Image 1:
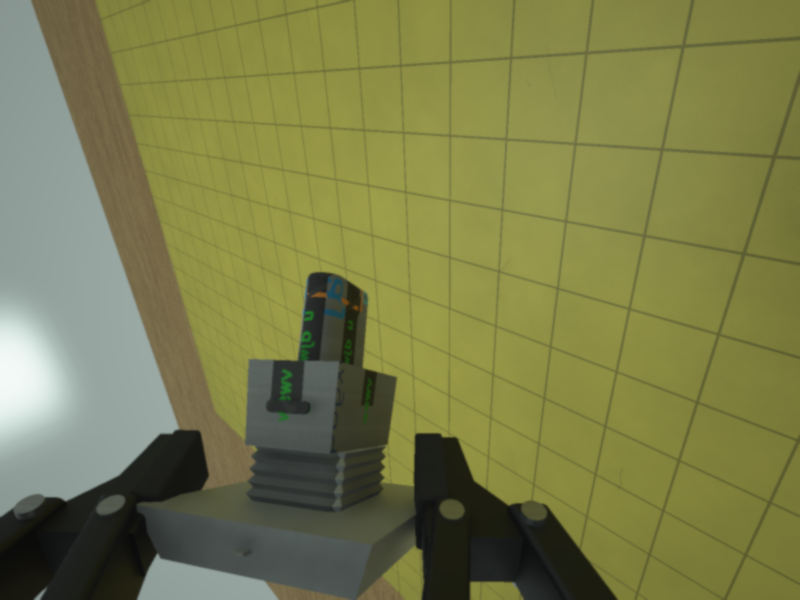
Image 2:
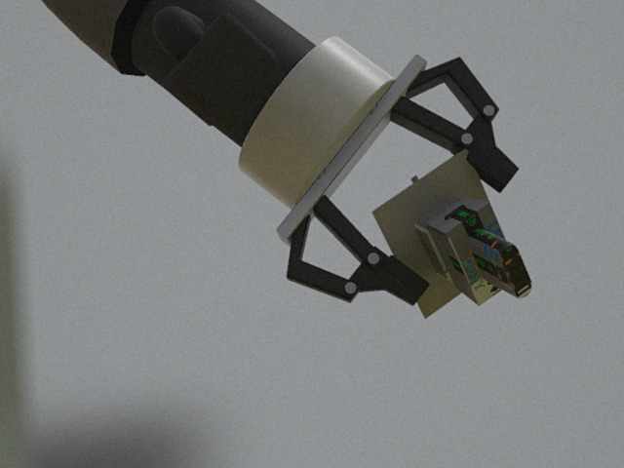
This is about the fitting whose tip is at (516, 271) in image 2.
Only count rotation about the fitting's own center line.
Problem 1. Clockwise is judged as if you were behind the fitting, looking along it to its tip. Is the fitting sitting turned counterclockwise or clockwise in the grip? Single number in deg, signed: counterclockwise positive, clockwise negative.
18
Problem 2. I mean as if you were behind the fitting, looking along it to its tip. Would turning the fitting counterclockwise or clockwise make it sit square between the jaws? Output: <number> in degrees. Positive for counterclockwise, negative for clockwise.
-18
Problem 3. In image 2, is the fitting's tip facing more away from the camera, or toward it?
Toward
